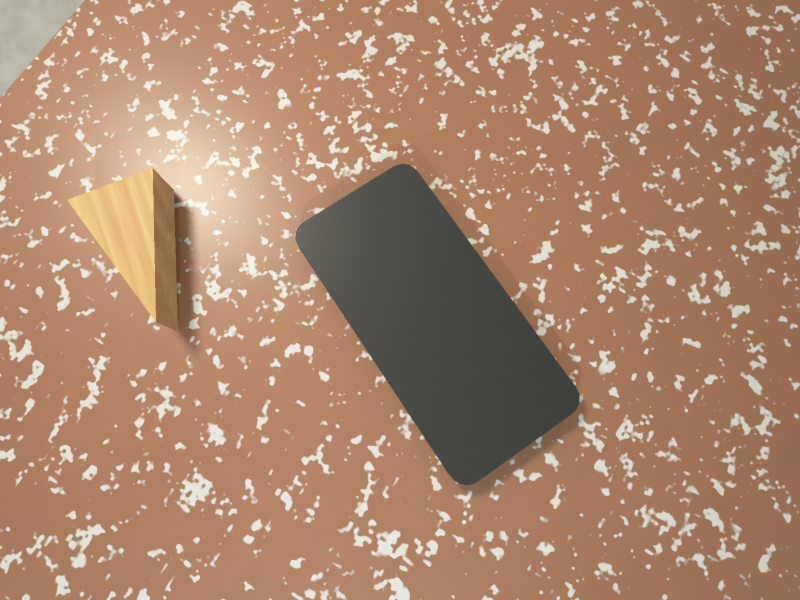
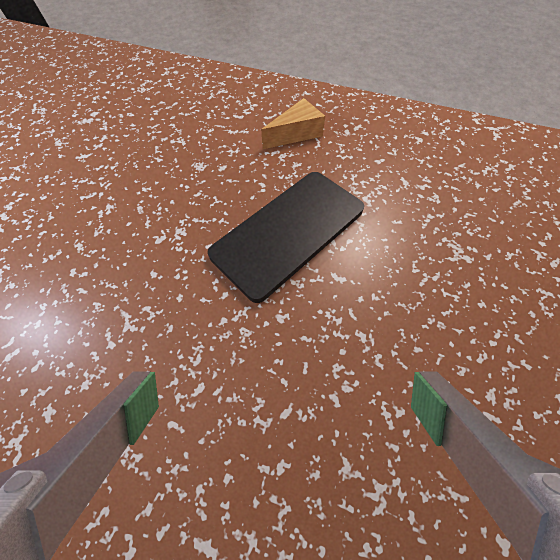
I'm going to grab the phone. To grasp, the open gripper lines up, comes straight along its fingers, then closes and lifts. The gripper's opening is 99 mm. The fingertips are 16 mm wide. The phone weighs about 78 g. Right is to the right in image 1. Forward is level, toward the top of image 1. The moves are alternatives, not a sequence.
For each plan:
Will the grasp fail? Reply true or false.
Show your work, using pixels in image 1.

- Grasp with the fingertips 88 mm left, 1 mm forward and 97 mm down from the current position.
Open fingertips: (557, 491) and (581, 281)
Their height above the table: 10 mm
Way in: clear.
The fingers overlap it by 3 mm from their tips.
They meet a corner or a slope.
That's too steep for friction to hold.
Answer: true

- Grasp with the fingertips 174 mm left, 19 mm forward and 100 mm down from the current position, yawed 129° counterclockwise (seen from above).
Open fingertips: (294, 393) and (475, 297)
Their height above the table: 7 mm
Way in: a finger hits the phone at (467, 273).
Answer: true
